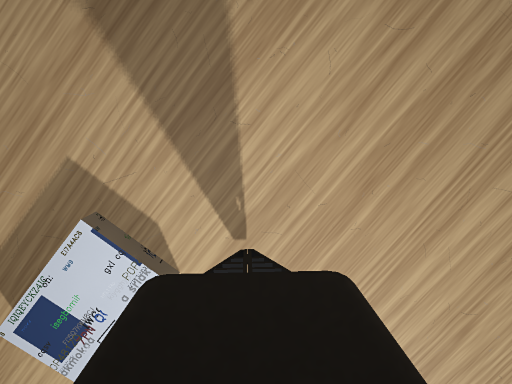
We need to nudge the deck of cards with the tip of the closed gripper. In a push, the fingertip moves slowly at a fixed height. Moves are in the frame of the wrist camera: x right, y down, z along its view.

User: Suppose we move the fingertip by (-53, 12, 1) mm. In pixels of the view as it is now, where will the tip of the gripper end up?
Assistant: (153, 279)

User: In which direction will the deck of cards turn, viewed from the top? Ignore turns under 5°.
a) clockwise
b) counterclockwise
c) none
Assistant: c

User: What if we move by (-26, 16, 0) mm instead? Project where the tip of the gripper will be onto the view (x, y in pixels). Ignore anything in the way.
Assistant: (201, 286)
